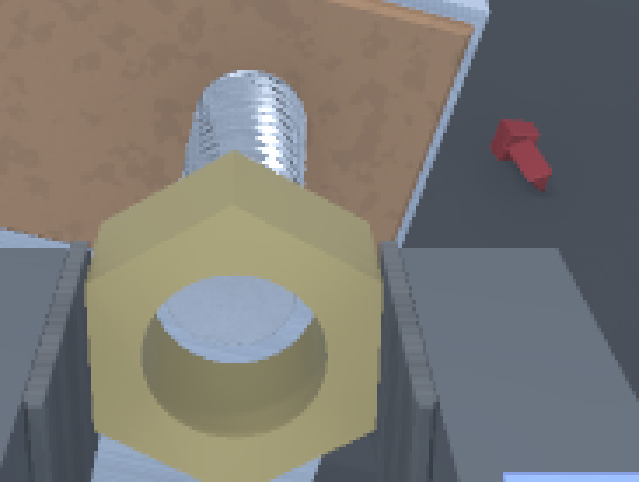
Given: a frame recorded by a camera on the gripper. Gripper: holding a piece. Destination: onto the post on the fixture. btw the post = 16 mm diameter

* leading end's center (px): (235, 290)
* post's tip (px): (229, 294)
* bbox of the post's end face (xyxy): [165, 241, 292, 344]
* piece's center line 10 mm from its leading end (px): (234, 339)
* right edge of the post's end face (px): (292, 302)
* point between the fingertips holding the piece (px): (234, 339)
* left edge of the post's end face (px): (165, 287)
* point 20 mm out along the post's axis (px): (214, 413)
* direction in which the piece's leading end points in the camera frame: [-0.01, -0.42, 0.91]
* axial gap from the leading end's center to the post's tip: 13.9 mm
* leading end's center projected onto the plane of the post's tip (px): (243, 214)

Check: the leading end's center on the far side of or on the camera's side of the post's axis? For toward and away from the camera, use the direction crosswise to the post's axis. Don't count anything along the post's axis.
camera's side

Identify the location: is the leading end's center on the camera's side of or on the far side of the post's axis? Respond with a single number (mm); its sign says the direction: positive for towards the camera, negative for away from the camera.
10.9

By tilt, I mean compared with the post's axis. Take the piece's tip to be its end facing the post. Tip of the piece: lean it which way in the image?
Right

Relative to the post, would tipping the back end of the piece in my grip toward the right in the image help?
No

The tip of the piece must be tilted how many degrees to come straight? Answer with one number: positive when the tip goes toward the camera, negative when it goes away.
+10°
